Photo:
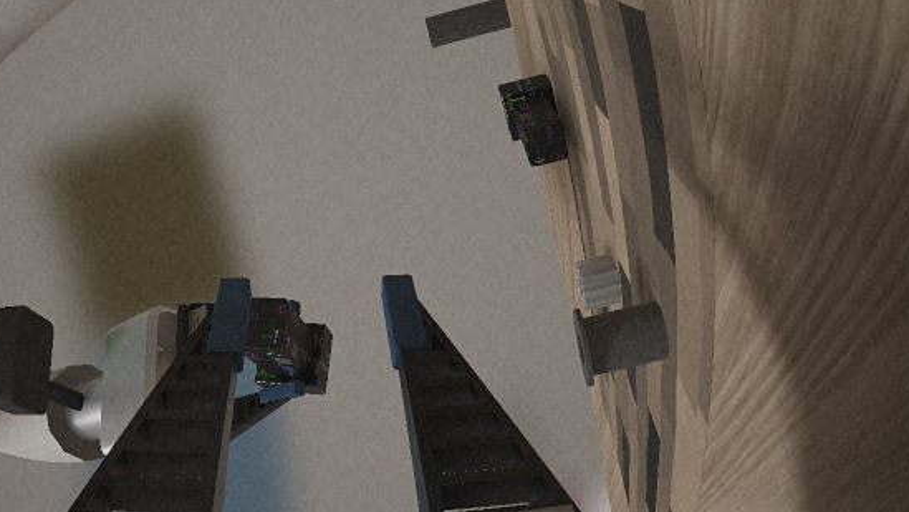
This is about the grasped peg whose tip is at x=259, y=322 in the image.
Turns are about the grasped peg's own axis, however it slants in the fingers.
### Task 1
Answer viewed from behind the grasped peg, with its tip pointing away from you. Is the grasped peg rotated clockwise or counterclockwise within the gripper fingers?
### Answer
counterclockwise
